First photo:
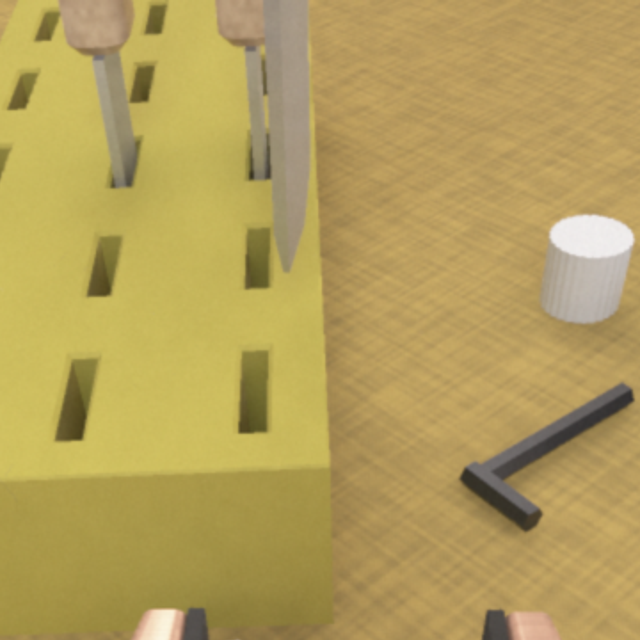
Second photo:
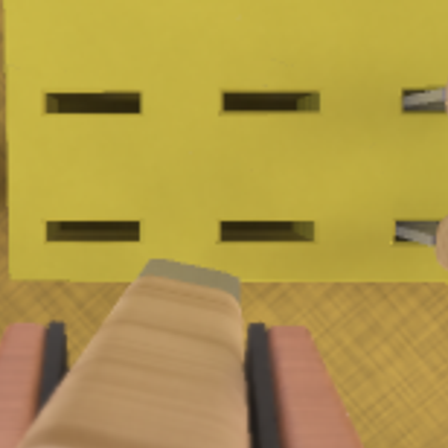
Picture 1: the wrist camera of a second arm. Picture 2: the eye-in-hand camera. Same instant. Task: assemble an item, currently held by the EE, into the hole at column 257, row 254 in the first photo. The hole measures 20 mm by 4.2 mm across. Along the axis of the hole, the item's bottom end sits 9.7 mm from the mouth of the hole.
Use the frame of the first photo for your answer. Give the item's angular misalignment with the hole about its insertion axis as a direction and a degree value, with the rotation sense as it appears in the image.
clockwise 11 deg
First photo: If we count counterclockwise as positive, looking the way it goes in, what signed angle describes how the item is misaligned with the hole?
-11°
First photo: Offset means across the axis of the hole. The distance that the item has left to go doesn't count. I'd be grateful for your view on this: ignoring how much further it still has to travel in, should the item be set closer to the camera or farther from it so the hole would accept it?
farther
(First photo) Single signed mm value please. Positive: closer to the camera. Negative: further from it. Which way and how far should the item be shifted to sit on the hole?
-15.8
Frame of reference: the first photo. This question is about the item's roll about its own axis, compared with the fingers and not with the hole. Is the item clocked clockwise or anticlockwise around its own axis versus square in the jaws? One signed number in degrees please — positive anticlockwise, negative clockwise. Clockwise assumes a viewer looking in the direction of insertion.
-11
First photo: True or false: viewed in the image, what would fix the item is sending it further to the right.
False
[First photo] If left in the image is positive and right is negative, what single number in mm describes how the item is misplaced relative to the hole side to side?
-6.0 mm
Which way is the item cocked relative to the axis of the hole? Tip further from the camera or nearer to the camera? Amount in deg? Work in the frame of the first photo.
5° further
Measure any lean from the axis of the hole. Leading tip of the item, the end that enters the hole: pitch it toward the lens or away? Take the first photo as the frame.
Toward the lens
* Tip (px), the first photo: [294, 247]
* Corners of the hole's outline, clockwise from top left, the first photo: [246, 224], [269, 223], [268, 285], [243, 287]
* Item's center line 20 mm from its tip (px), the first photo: [290, 118]
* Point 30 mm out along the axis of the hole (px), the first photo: [242, 66]
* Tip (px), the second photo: [194, 268]
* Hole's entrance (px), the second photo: [267, 231]
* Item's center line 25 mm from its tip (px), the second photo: [189, 287]
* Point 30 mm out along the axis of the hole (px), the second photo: [287, 244]
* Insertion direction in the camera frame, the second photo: [0.05, -0.20, 0.98]
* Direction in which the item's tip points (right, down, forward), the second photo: [0.14, -0.22, 0.97]
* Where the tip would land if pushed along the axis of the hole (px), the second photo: [192, 262]
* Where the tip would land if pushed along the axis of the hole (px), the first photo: [296, 303]
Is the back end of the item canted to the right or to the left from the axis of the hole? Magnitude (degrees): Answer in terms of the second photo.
5° left
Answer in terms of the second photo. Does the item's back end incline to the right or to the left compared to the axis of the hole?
Left
